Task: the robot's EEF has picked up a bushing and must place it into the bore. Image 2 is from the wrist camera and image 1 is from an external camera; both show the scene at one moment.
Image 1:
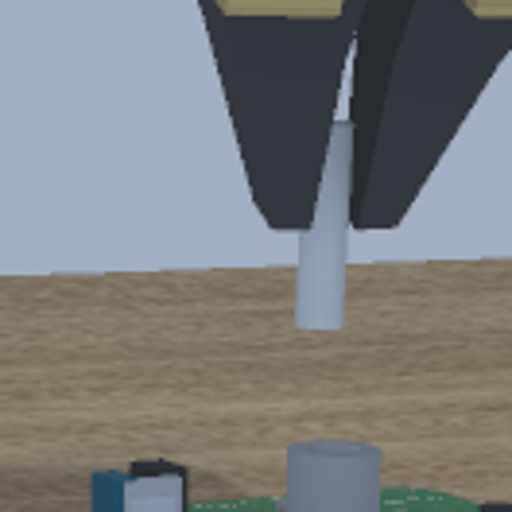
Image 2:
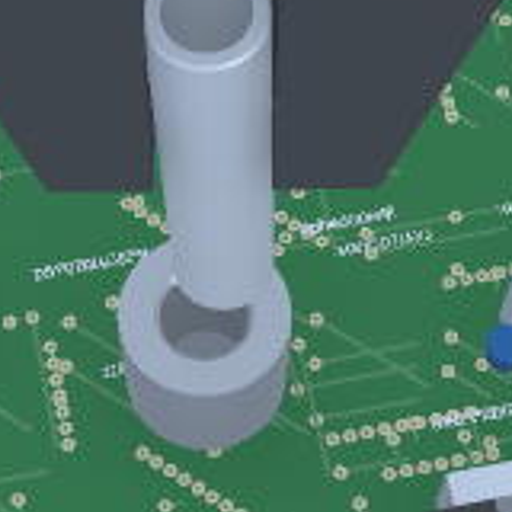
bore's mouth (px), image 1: [334, 448]
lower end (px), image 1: [318, 326]
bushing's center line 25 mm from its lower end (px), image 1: [327, 162]
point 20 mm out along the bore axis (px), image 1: [336, 318]
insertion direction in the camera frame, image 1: [-0.03, 0.97, 0.24]
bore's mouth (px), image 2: [204, 313]
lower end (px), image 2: [223, 263]
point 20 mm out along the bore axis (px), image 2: [201, 203]
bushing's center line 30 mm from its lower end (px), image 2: [207, 23]
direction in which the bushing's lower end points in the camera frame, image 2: [0.03, 0.29, 0.96]
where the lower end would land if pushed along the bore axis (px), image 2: [223, 357]
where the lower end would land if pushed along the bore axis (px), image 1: [316, 444]

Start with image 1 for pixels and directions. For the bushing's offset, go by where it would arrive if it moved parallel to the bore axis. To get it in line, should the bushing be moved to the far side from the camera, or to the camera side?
To the camera side, 3.2 mm.

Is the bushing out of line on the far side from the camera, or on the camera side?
On the far side from the camera, 3.2 mm.

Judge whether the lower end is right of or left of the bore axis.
left

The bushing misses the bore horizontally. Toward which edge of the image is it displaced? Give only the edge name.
left

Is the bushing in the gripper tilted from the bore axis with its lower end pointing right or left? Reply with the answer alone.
left
